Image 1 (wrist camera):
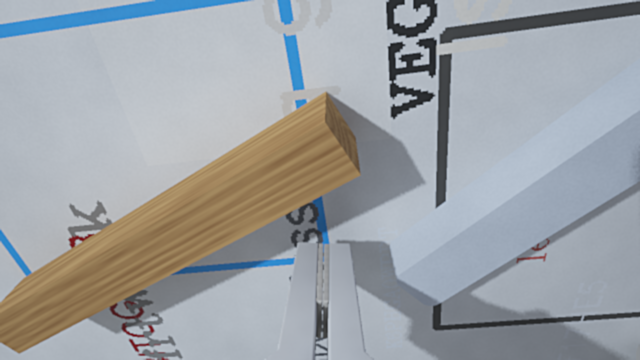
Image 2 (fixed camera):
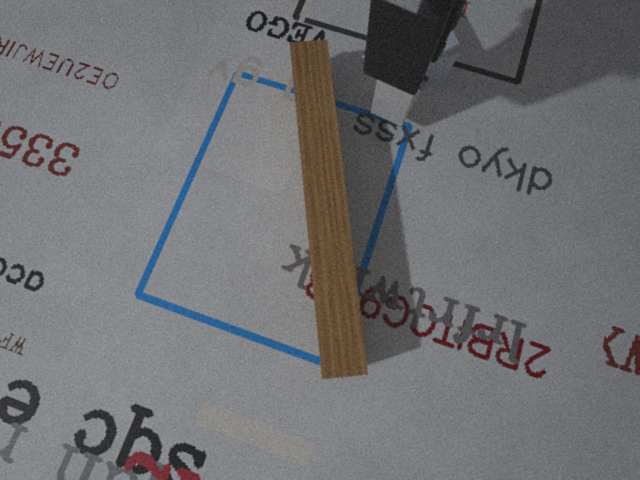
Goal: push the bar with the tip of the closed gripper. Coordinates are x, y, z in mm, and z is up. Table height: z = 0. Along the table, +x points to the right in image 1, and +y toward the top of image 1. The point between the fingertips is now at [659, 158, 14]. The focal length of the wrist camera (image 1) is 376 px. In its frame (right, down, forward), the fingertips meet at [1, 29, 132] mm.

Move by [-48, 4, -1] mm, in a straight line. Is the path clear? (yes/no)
no
